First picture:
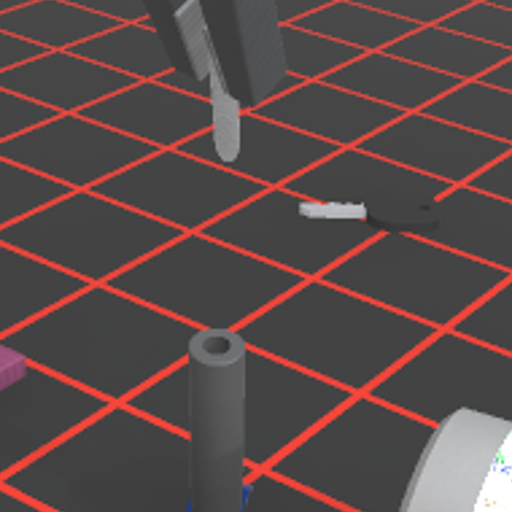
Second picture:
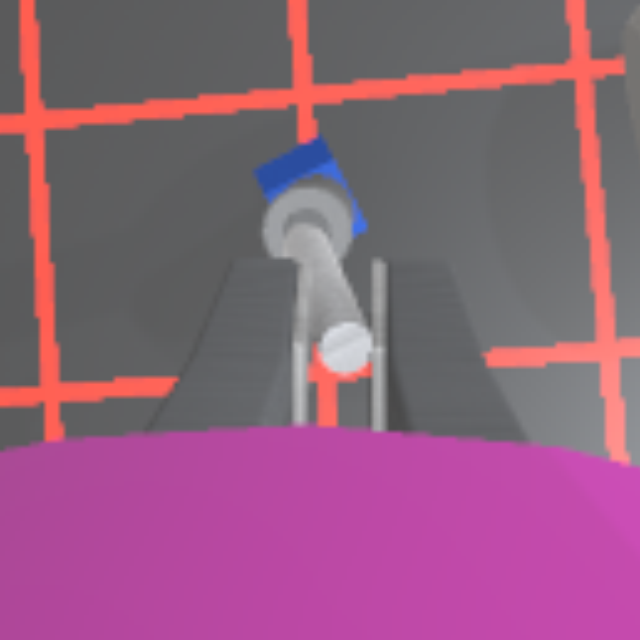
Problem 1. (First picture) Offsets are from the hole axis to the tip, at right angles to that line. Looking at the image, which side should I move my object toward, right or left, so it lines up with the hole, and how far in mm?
Left, 2.3 mm
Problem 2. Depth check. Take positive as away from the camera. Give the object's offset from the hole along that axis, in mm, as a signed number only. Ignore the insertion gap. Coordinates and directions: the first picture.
+1.0
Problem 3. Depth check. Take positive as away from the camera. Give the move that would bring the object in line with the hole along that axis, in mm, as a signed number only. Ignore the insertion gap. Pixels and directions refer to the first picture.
-1.0
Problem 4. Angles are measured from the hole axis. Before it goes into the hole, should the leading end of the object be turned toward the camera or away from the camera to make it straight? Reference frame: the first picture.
toward
